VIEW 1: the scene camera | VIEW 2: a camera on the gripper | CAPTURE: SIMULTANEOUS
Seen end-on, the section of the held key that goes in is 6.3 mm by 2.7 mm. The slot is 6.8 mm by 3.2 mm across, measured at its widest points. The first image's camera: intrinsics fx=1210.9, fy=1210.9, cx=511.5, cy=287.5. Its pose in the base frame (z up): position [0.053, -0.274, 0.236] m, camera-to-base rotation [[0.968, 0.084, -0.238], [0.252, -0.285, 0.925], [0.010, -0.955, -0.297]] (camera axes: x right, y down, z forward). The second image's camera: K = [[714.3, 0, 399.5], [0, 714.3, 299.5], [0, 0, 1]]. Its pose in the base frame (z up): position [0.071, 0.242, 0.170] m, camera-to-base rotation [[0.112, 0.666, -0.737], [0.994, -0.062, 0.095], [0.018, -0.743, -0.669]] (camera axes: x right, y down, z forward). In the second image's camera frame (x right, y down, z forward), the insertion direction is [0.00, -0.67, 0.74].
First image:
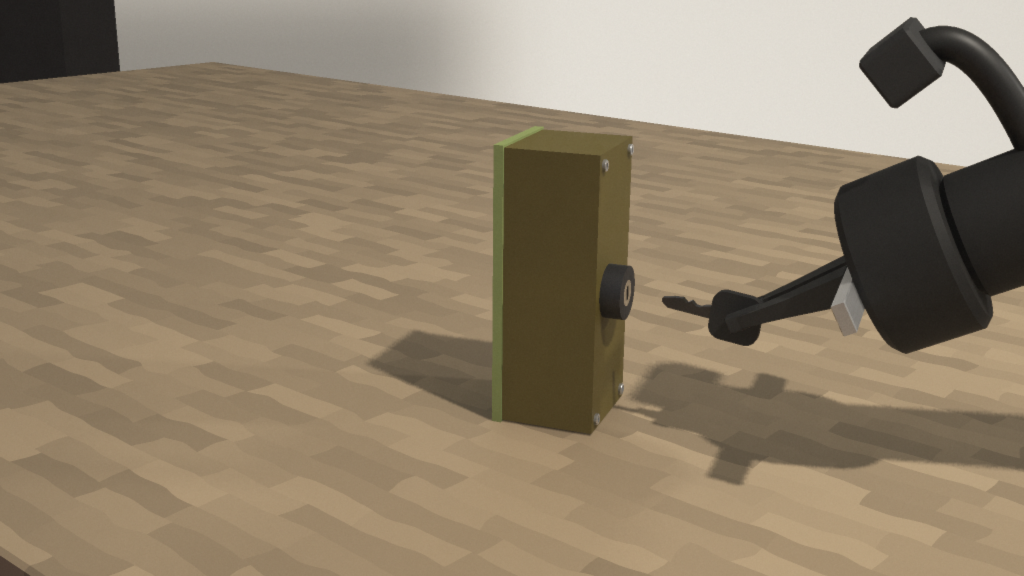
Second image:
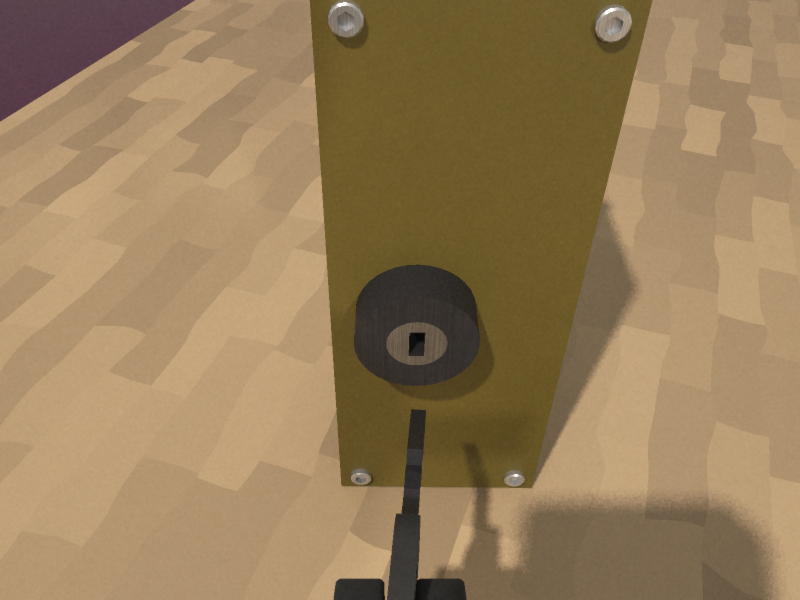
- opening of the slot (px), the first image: (627, 292)
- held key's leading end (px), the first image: (662, 298)
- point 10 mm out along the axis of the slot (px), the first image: (648, 295)
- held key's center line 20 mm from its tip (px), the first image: (704, 309)
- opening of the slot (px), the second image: (416, 344)
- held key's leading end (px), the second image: (418, 412)
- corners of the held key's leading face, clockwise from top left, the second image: (411, 409), (426, 410), (425, 415), (411, 414)
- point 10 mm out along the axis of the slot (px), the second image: (417, 381)
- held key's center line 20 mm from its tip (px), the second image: (410, 514)
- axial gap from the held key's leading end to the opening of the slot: 1.70 cm
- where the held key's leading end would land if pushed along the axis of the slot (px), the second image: (416, 346)
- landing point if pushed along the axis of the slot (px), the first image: (627, 294)
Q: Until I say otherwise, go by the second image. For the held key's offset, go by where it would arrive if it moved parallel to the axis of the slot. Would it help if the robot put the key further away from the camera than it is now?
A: No
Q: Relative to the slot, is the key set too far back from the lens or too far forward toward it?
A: Too far back from the lens, 0.7 mm.
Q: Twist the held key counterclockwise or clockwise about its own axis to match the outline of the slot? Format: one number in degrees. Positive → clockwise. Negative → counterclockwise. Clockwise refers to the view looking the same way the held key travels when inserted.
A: 1.0
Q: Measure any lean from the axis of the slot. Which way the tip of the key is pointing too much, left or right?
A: It points too much to the right.
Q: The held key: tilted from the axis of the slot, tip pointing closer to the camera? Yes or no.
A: yes
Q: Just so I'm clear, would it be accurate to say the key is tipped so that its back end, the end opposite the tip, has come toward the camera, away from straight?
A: No
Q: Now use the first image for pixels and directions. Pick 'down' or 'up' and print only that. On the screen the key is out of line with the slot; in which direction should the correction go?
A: up
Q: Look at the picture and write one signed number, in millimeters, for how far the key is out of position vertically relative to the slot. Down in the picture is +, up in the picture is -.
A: +0.7 mm
